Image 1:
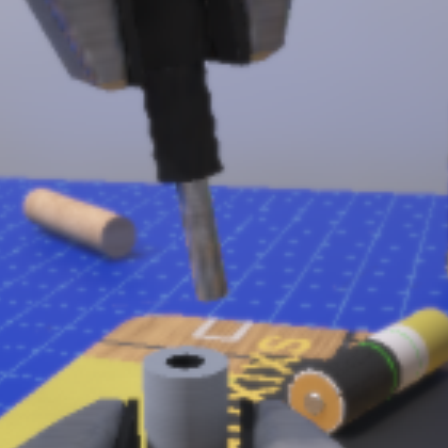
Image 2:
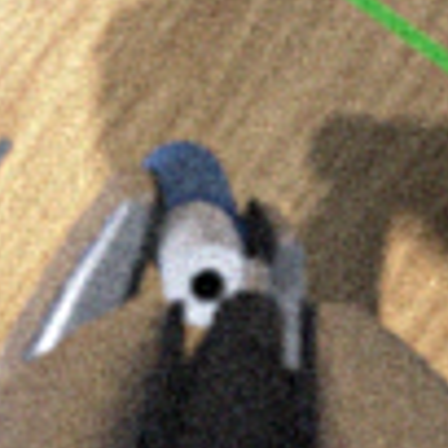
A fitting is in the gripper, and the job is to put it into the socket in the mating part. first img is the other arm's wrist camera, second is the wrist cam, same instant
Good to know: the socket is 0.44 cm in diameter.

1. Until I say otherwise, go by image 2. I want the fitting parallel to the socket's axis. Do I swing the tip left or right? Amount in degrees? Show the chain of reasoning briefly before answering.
Tip at (253, 275)
30 mm back along its center line: (241, 387)
If it were straight, that would be at (296, 394)
The difference has a component of 50.4 px left
At about 11.13 px/mm, that's 50.4 / 11.13 = 4.5 mm
Its back end leans asin(4.5 / 30) = 9° that way, so its tip points right
Answer: 9° left

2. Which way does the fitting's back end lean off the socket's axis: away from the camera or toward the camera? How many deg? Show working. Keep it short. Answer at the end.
Tip at (253, 275)
30 mm back along its center line: (241, 387)
If it were straight, that would be at (296, 394)
The difference has a component of 19.8 px toward the camera
At about 9.78 px/mm, that's 19.8 / 9.78 = 2.0 mm
Its back end leans asin(2.0 / 30) = 4° that way, so its tip points away from the camera
Answer: 4° toward

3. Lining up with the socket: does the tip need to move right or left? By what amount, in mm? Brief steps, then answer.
Tip at (253, 275), socket at (207, 286)
Gap along the axis ≈ 6.4 mm
Pushed straight in, it lands at (246, 255)
Its miss has a component of 46.0 px right
Scale that way ≈ 8.64 px/mm
Offset = 46.0 / 8.64 = 5.3 mm
Answer: 5.3 mm left

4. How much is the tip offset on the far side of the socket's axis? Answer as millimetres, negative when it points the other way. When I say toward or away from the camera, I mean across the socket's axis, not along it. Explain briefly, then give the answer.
Image 2: tip at (253, 275), socket at (207, 286)
Image 1: tip at (212, 296), socket at (185, 361)
Let g be the gap along the axis, d the offset away from image 2's camera, and s the offset to the right in image 2
s ≈ 5.3 mm
In image 2 it looks 0.1 mm out along the axis: 0.38 g + 0.92 d - 0.04 s = 0.1
In image 1 it looks 7.7 mm out along the axis: 0.93 g - 0.32 d + 0.19 s = 7.7
Solving: g = 6.4 mm, d = -2.3 mm
Answer: -2.3
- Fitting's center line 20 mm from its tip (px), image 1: (182, 130)
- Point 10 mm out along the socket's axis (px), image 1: (183, 278)
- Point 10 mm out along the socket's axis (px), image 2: (216, 319)
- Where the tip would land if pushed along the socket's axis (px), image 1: (213, 346)

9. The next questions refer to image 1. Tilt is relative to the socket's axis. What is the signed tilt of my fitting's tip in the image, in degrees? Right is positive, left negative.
9°

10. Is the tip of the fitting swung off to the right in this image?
Yes.

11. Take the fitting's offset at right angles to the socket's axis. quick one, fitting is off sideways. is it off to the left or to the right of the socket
to the right

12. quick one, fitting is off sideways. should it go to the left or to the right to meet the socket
to the left
